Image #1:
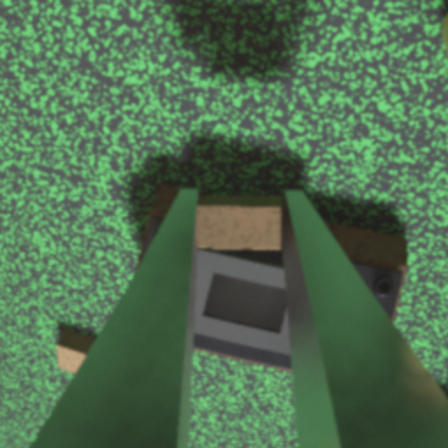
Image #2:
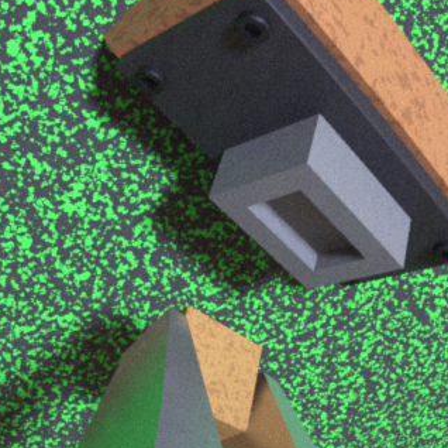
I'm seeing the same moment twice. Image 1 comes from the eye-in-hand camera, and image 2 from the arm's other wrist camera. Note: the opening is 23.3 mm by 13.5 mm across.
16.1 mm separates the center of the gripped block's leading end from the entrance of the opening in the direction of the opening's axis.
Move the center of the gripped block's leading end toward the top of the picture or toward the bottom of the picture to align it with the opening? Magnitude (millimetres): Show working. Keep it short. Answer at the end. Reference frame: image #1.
Leading end at (244, 214), opening at (246, 303)
Gap along the axis ≈ 16.1 mm
Pushed straight in, it lands at (247, 213)
Its miss has a component of 90.3 px toward the top of the picture
Scale that way ≈ 3.38 px/mm
Offset = 90.3 / 3.38 = 26.7 mm
Answer: 26.7 mm down
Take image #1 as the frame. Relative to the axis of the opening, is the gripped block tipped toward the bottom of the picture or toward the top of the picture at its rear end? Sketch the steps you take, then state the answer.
Leading end at (244, 214)
20 mm back along its center line: (238, 227)
If it were straight, that would be at (240, 217)
The difference has a component of 9.7 px toward the bottom of the picture
At about 4.21 px/mm, that's 9.7 / 4.21 = 2.3 mm
Its rear end leans asin(2.3 / 20) = 7° that way, so its leading end points toward the top of the picture
Answer: down
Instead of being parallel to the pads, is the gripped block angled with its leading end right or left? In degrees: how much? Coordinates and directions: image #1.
6 degrees right
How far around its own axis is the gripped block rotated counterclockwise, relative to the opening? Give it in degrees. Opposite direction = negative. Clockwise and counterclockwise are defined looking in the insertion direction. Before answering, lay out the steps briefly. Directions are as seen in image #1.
Across its leading end, its midline runs from (207, 214) to (282, 215)
Matched to the opening, that would run from (208, 206) to (281, 223)
So it's rolled about 12° counterclockwise
Answer: 12
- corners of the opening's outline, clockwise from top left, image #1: (212, 272), (291, 290), (280, 333), (202, 315)
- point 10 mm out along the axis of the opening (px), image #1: (245, 309)
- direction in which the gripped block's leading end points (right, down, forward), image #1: [0.11, 0.10, 0.99]
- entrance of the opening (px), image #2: (307, 233)
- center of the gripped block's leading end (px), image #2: (211, 334)
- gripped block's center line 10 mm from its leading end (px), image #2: (202, 373)
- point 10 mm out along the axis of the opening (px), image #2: (297, 274)
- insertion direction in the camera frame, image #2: [0.30, -0.75, 0.58]
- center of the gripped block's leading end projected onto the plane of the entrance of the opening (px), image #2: (231, 273)
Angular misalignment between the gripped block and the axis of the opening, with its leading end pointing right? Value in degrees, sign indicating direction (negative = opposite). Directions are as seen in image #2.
-5
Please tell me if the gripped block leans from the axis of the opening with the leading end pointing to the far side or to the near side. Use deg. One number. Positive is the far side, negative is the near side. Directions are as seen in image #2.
5
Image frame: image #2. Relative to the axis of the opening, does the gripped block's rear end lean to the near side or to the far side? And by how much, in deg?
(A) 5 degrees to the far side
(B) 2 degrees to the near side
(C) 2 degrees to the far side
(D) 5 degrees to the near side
D
